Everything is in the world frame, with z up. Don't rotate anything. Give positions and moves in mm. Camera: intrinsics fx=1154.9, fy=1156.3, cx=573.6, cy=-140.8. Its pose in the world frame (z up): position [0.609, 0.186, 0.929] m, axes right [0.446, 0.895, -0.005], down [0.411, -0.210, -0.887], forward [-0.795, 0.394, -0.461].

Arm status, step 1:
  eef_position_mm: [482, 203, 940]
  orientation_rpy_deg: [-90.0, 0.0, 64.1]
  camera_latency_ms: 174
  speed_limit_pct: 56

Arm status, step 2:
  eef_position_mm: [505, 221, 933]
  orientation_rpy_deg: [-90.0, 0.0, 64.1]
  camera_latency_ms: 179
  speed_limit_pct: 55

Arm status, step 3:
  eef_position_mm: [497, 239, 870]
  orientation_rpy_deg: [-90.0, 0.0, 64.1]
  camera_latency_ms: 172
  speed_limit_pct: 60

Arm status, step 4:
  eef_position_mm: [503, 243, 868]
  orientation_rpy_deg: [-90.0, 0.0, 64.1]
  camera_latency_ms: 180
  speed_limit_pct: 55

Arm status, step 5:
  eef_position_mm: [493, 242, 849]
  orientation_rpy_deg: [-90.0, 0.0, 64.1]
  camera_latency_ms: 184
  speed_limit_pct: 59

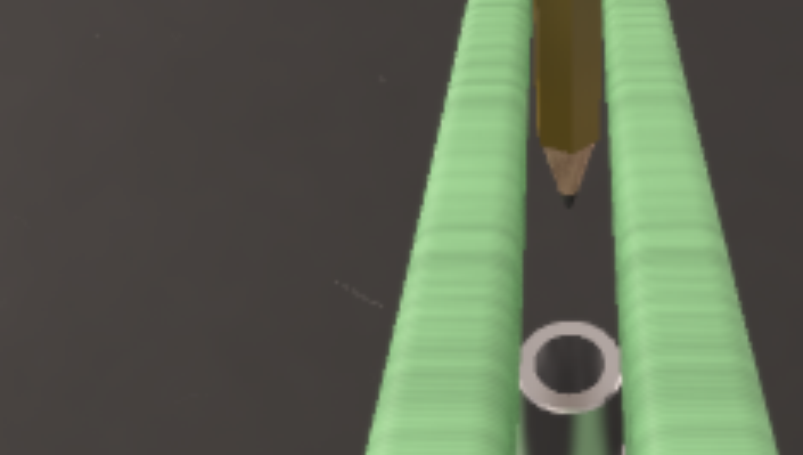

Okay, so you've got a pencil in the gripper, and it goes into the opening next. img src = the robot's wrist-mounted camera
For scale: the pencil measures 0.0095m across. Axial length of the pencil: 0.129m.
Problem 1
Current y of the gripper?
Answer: 242 mm

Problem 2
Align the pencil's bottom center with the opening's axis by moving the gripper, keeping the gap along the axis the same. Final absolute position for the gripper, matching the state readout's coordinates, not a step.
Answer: [504, 236, 849]

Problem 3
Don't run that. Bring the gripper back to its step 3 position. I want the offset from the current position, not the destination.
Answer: [4, -3, 21]
